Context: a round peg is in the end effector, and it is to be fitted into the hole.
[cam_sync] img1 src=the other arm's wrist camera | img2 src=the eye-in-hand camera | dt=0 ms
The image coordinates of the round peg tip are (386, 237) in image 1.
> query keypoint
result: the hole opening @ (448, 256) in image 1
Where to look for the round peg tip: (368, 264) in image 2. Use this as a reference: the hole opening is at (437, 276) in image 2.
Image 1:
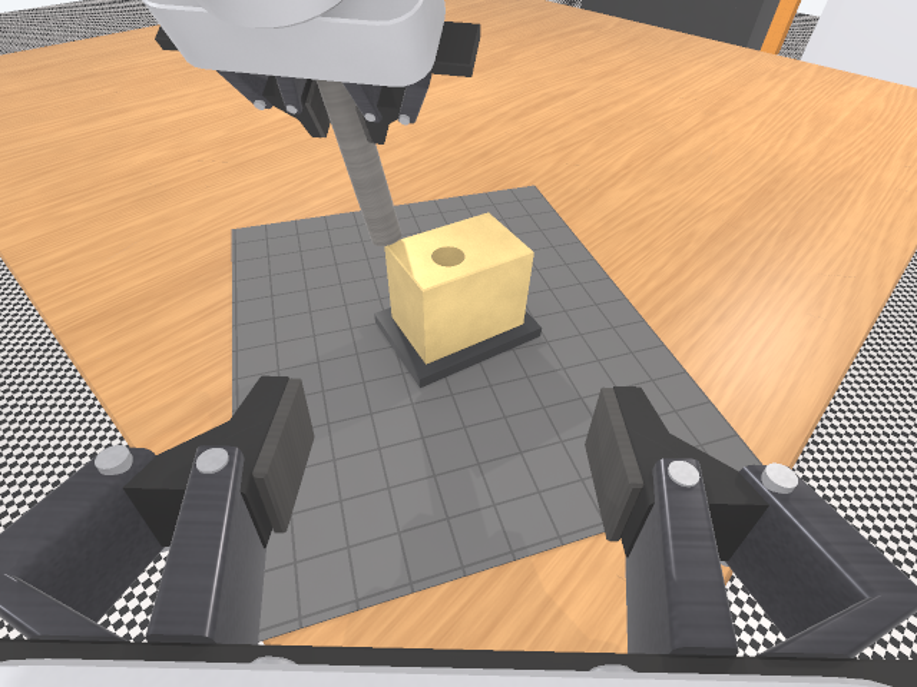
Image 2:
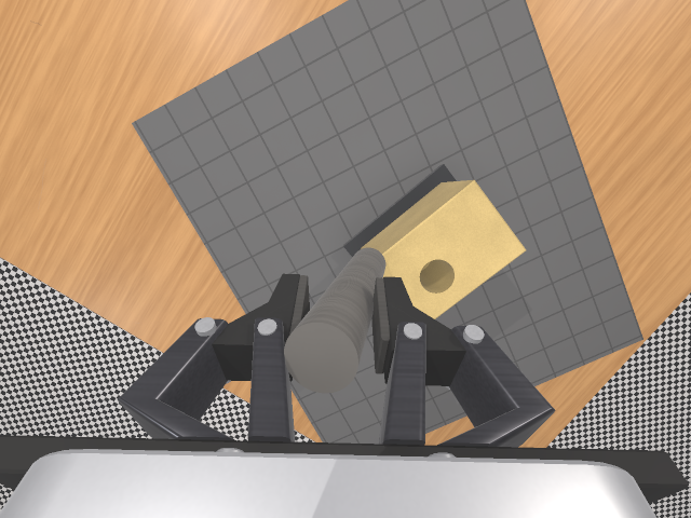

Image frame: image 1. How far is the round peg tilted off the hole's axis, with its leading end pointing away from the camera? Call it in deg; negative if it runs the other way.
-2.6

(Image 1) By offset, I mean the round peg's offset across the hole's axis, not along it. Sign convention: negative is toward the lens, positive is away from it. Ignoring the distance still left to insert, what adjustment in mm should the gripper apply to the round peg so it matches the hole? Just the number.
-15.8

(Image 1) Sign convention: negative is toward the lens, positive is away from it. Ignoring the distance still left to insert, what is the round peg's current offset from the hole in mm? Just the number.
15.8

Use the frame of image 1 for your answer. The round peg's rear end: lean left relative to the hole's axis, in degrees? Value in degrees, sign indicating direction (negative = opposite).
10.7

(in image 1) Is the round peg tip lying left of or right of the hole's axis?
left

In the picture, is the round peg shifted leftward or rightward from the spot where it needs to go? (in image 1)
It's shifted leftward.

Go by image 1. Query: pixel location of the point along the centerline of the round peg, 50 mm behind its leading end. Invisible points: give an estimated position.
(359, 149)

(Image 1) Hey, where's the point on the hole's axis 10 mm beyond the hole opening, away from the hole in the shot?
(448, 240)

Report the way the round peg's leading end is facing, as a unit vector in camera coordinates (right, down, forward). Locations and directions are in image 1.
[0.17, 0.70, 0.69]

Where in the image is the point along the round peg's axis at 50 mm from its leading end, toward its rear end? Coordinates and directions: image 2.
(352, 296)

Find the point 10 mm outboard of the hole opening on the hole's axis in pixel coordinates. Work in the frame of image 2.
(443, 282)

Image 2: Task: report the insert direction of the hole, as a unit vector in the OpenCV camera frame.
[0.00, -0.19, 0.98]

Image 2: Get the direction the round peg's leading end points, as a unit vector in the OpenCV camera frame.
[0.19, -0.19, 0.96]

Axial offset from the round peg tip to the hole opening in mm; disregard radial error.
2.7 mm

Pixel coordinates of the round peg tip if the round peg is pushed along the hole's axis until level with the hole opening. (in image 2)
(368, 263)

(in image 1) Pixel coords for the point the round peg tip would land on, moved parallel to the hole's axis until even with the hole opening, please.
(387, 241)

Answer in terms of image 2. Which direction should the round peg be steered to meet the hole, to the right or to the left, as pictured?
It should be steered to the right.

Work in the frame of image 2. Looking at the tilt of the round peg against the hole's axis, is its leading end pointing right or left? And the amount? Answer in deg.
right, 11.0°

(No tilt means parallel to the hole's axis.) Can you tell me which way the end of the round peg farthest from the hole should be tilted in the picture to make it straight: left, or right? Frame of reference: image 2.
Right
